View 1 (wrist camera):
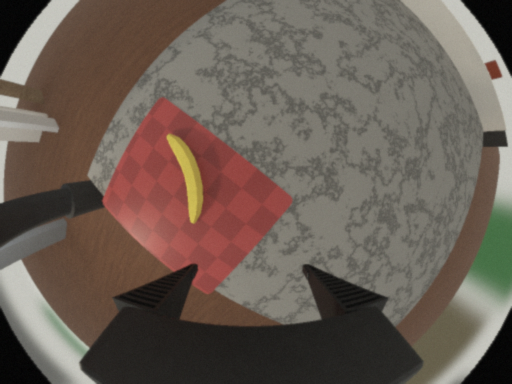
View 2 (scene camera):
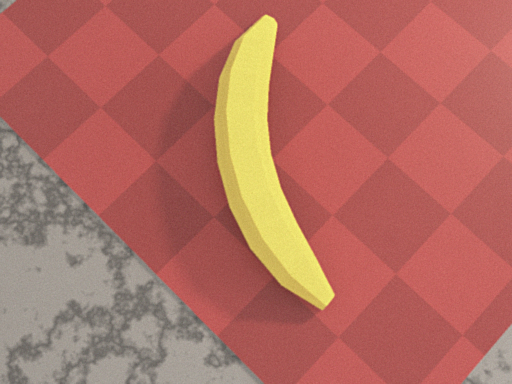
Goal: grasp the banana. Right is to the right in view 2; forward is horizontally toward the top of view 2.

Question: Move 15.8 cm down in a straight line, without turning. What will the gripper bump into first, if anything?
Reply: The table
